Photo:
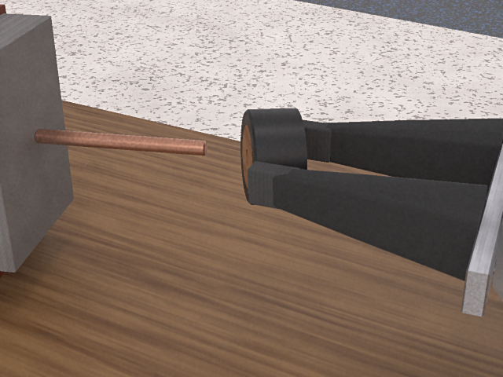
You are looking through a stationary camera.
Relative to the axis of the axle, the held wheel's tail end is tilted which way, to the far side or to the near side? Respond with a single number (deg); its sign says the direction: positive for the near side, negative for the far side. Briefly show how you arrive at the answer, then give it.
If it were straight, the held wheel would be seen about 81° from end-on
It's seen about 98° from end-on
Its tail end leans 98 - 81 = 17° to the far side, so its leading end points to the near side
=> -17

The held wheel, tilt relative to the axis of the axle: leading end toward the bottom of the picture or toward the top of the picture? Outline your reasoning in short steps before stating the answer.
Leading end at [247, 157]
10 mm back along its center line: [274, 156]
If it were straight, that would be at [274, 159]
The difference has a component of 3.1 px toward the top of the picture
At about 2.75 px/mm, that's 3.1 / 2.75 = 1.1 mm
Its tail end leans asin(1.1 / 10) = 6° that way, so its leading end points toward the bottom of the picture
=> Down
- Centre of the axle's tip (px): [206, 148]
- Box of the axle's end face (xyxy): [204, 142, 207, 154]
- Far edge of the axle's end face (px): [207, 148]
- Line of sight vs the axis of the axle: 78 degrees
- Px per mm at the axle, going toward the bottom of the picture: 2.7
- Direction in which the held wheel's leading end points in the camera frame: [-0.99, 0.05, -0.15]
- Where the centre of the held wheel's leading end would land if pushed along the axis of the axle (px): [202, 154]
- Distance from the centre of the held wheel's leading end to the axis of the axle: 5.2 mm
